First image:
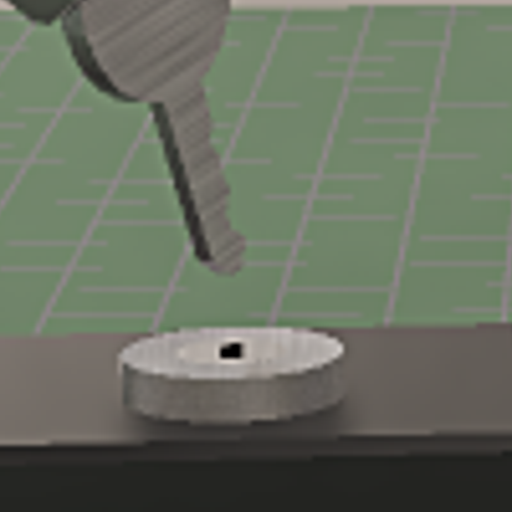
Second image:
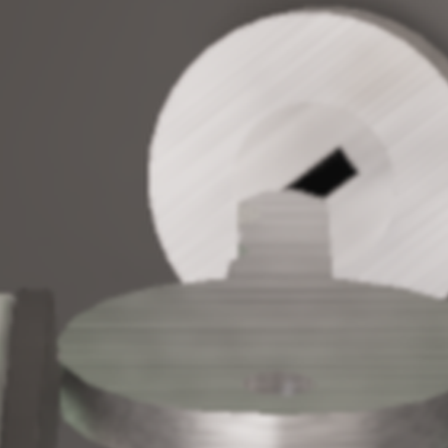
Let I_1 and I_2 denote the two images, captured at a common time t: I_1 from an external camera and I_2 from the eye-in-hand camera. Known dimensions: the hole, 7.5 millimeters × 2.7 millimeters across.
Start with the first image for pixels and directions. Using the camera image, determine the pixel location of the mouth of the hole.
[232, 351]
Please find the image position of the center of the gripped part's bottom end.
[230, 271]
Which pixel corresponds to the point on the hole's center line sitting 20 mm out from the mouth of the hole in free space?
[225, 186]
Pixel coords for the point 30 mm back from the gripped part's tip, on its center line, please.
[158, 36]
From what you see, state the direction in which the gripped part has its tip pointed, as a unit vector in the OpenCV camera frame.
[0.23, 0.88, 0.42]
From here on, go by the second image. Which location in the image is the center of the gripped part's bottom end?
[278, 206]
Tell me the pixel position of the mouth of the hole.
[313, 187]
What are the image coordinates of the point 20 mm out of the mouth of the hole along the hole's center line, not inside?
[240, 232]
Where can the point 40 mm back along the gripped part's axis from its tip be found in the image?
[278, 391]
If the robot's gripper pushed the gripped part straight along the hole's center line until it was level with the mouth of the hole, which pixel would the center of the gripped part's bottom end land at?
[312, 185]
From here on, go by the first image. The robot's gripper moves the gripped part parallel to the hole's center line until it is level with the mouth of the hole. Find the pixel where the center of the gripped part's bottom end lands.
[233, 351]
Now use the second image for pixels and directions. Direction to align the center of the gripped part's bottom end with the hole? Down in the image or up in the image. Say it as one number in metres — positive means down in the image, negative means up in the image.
0.0001
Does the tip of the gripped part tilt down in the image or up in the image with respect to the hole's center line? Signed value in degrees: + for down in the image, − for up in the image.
-5
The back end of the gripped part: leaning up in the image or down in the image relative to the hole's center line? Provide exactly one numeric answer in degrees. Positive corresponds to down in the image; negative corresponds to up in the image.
5
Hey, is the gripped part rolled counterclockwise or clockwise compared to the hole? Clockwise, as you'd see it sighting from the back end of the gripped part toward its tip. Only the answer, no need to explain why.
Clockwise
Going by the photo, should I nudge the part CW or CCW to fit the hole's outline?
Nudge it 39° CCW.
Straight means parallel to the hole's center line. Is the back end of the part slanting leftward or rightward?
It slants rightward.
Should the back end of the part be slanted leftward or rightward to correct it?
It should be slanted leftward.
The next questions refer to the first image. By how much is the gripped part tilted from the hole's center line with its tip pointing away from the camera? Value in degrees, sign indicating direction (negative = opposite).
8
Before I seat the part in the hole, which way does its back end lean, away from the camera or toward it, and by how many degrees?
Toward the camera, by 8 degrees.
